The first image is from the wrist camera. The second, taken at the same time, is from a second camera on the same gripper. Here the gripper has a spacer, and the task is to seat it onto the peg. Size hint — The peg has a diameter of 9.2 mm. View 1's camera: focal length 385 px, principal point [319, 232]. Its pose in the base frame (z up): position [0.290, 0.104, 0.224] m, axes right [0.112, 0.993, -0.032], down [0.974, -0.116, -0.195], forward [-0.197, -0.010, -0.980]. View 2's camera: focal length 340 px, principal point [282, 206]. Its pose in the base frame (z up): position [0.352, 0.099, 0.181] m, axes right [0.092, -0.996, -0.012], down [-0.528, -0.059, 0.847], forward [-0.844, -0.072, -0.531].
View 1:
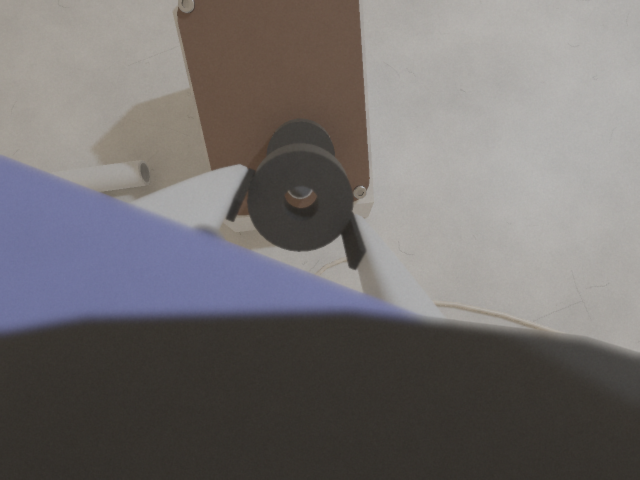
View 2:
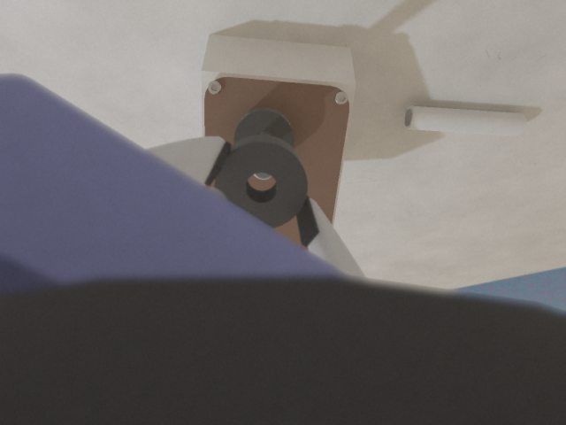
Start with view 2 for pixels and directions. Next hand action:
It's lined up and straight, so guide it straight on.
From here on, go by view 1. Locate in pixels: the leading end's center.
[300, 192]
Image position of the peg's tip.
[299, 186]
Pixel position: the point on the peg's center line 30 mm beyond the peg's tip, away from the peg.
[298, 218]
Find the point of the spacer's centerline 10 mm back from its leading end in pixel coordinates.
[300, 202]
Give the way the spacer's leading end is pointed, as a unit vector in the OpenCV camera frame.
[-0.04, -0.40, 0.92]
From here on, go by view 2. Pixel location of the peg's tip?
[263, 168]
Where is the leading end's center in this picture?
[262, 177]
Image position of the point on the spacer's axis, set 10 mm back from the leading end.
[261, 186]
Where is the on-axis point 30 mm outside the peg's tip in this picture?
[262, 198]
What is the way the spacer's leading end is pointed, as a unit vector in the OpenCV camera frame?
[-0.04, -0.40, 0.92]
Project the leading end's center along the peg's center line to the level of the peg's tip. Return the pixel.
[262, 170]
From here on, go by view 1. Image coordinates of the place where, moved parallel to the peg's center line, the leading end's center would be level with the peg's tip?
[301, 184]
